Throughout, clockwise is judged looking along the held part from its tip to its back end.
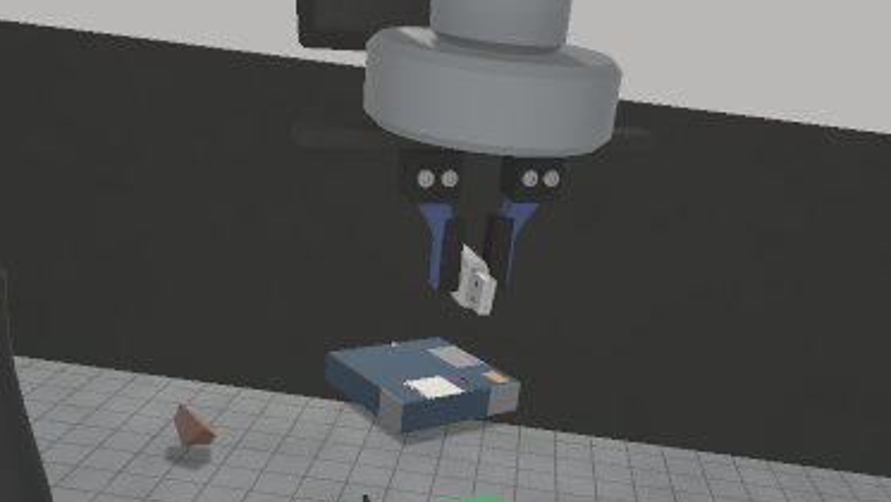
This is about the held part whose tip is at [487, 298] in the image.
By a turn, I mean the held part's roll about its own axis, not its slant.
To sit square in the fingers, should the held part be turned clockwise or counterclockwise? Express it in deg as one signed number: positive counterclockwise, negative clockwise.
6
